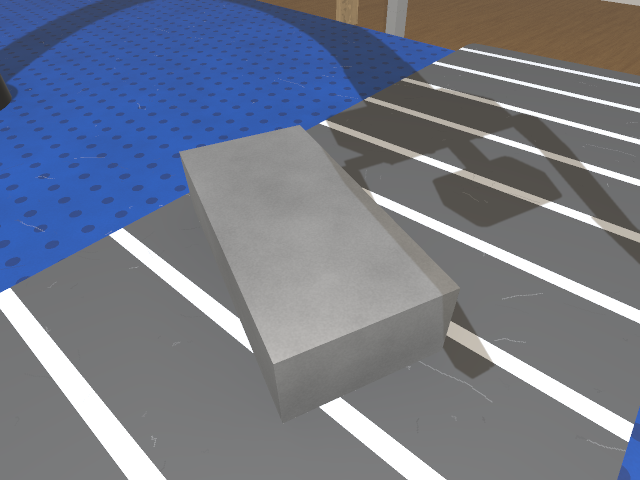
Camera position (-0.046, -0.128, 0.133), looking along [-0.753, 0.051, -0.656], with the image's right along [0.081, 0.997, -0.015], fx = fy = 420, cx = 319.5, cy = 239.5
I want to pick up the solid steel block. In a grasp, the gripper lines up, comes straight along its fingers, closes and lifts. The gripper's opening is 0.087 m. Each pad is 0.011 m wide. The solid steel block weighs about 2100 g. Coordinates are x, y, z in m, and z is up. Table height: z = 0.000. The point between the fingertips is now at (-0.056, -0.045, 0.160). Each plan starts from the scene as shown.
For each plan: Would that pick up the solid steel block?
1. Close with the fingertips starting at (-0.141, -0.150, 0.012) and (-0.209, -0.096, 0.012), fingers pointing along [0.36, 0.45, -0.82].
No.
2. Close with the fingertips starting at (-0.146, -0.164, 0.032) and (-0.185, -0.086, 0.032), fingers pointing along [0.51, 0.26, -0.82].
No.
